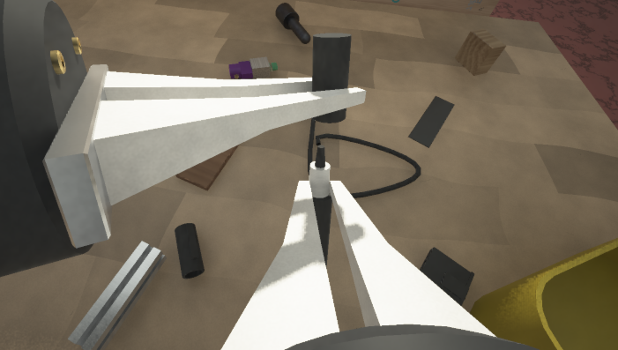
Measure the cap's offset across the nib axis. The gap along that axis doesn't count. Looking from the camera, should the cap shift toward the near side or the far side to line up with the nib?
Far side

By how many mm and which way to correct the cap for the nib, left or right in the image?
2.3 mm left

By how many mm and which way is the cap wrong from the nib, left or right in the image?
2.3 mm right

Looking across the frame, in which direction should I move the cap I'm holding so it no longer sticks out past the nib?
To the left.
